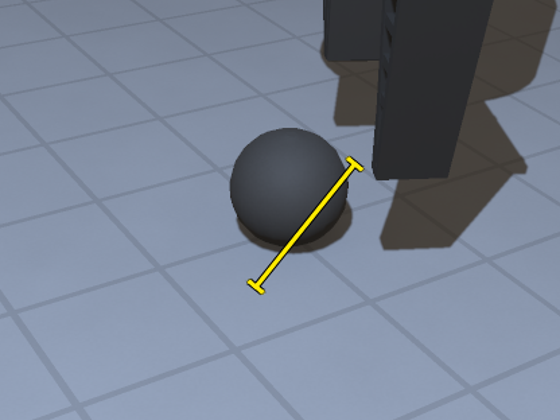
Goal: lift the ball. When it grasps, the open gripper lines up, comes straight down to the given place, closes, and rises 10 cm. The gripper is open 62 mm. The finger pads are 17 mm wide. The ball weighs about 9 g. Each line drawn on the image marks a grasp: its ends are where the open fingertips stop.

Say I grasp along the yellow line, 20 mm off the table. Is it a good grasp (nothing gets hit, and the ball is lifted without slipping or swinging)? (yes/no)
no
